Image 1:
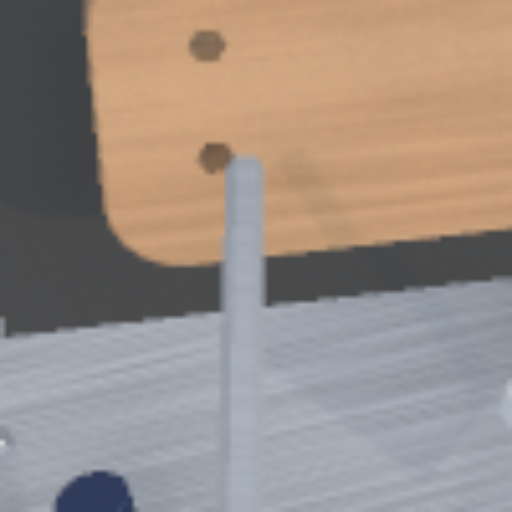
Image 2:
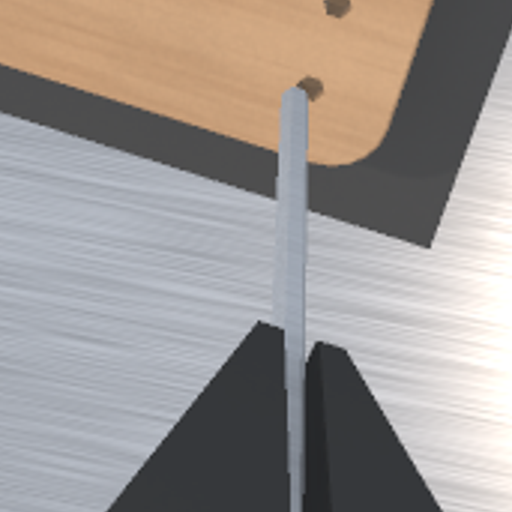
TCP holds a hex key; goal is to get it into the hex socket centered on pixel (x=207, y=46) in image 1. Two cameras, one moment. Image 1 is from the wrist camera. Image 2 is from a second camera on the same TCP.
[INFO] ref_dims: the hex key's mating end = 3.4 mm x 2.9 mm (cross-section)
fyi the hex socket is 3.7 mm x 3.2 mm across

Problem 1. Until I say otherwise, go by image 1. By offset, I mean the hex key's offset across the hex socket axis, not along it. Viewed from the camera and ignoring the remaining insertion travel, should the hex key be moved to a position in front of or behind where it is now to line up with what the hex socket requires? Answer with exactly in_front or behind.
in_front
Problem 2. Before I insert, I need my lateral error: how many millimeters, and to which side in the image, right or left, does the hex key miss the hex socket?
1.7 mm, right
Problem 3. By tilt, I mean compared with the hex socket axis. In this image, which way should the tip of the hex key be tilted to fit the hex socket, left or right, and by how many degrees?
Left, 6 degrees
